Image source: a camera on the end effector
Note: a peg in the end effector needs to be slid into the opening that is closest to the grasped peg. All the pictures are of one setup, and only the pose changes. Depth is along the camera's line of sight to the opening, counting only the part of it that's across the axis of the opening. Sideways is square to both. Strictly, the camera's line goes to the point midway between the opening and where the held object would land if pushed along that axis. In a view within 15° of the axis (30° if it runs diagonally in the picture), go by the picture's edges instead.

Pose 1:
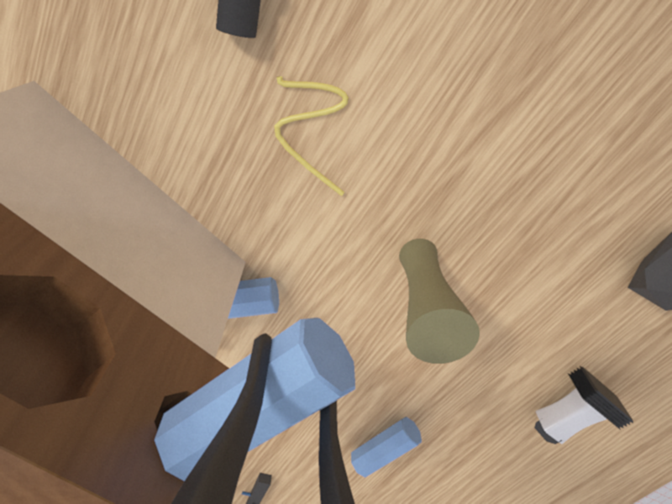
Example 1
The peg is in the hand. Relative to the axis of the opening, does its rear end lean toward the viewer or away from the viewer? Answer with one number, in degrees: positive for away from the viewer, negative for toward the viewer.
0
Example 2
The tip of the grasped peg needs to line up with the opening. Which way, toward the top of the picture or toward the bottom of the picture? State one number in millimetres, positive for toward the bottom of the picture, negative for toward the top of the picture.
-4.7
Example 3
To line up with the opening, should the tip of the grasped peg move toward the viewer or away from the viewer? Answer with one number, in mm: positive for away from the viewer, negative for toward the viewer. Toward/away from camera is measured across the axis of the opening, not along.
5.0
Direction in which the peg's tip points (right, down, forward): [-0.75, 0.56, 0.34]
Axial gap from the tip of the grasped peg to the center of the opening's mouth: 0.5 mm

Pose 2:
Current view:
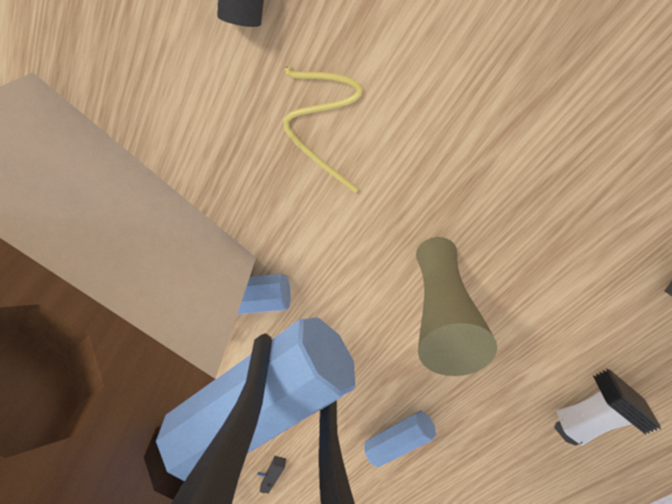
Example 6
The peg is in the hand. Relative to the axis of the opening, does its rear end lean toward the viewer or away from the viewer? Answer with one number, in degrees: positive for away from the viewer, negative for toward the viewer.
4
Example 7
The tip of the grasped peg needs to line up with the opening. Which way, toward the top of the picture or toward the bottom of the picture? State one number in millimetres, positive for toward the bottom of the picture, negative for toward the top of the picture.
2.8
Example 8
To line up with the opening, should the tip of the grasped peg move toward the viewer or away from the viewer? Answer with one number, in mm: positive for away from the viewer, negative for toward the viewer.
-1.9
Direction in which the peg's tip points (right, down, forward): [-0.74, 0.57, 0.35]
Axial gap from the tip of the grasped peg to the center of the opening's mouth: 3.6 mm

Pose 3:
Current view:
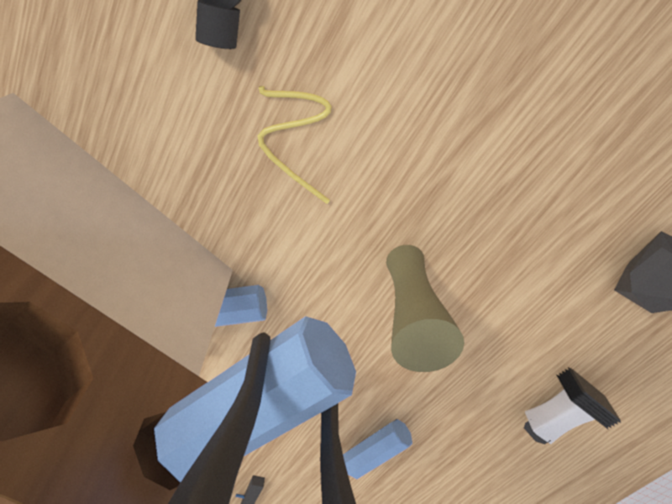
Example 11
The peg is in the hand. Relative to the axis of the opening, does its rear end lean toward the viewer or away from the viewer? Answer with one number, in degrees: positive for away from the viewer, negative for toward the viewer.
1
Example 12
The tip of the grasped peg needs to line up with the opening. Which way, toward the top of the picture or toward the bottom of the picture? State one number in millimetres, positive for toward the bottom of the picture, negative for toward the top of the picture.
-1.7
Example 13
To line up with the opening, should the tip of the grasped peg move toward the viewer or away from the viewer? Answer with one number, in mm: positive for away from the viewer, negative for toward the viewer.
2.2
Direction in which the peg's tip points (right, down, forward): [-0.76, 0.55, 0.34]
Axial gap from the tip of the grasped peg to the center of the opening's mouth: 10.5 mm

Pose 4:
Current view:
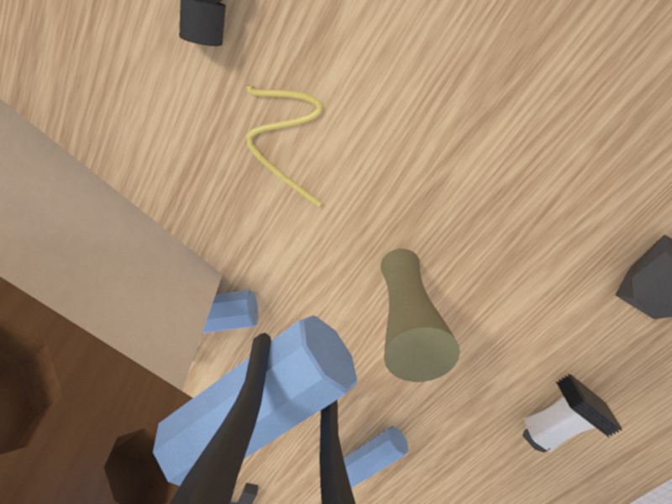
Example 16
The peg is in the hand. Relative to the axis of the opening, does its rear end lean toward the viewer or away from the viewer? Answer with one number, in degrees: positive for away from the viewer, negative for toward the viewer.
3
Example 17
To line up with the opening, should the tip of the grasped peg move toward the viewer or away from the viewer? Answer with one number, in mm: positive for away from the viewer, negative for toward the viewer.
-6.7
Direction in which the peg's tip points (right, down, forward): [-0.75, 0.59, 0.30]
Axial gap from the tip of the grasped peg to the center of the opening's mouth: 12.8 mm

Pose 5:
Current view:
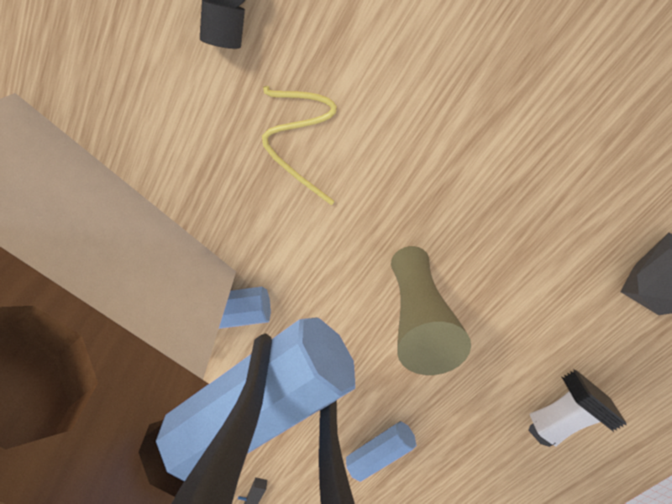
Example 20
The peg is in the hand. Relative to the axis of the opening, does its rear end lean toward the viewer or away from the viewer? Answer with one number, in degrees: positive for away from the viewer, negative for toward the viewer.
0
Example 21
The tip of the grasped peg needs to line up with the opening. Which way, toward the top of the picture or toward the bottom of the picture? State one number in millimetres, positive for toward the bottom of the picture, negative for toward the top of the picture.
0.0
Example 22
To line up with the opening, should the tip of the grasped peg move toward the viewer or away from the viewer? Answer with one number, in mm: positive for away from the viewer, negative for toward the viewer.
0.0
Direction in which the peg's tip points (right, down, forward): [-0.74, 0.57, 0.35]
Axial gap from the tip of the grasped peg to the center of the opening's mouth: 7.8 mm

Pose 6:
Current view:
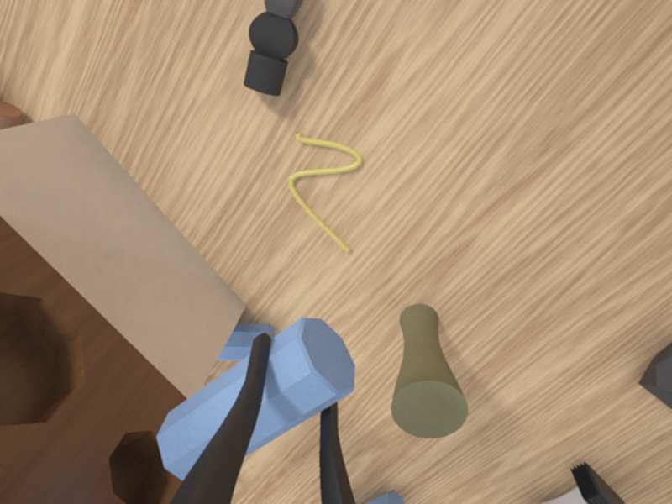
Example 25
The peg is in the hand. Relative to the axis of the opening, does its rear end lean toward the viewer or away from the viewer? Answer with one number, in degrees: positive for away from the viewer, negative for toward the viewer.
-2
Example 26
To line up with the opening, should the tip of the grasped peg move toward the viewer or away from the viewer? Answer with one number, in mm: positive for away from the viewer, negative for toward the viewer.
-4.5
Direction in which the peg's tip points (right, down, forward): [-0.74, 0.57, 0.35]
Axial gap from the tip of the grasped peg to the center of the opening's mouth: 18.0 mm

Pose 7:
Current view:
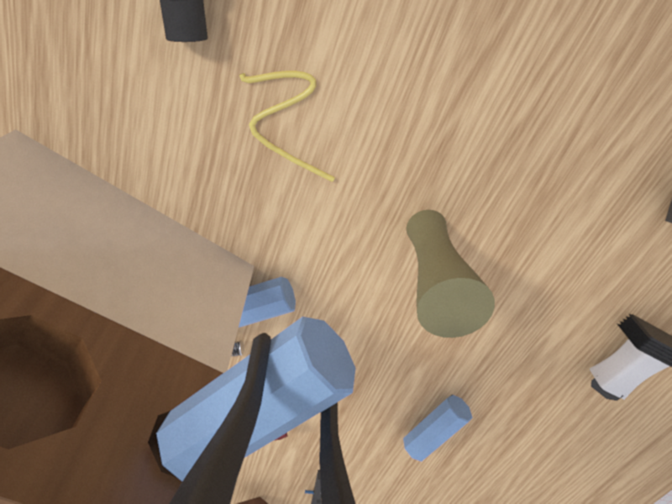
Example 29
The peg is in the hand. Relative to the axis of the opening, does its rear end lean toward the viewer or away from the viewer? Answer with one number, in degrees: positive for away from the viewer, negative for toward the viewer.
5
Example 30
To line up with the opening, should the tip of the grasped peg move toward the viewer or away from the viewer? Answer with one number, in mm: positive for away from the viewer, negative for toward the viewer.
2.4
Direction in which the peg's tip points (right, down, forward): [-0.74, 0.57, 0.35]
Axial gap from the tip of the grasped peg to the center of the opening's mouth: 2.6 mm

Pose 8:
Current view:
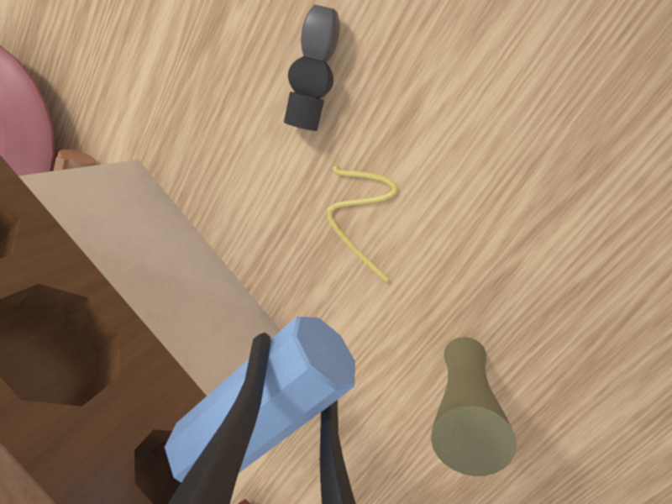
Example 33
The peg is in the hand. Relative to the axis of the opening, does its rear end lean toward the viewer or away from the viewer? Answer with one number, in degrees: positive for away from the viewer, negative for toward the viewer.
-2
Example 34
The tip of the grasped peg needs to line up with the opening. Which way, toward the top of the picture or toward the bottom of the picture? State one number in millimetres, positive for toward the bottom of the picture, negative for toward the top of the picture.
-2.2
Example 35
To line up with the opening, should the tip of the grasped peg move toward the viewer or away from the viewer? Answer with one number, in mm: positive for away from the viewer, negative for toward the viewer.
-2.9
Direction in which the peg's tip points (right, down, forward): [-0.68, 0.64, 0.36]
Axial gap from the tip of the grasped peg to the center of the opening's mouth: 11.9 mm
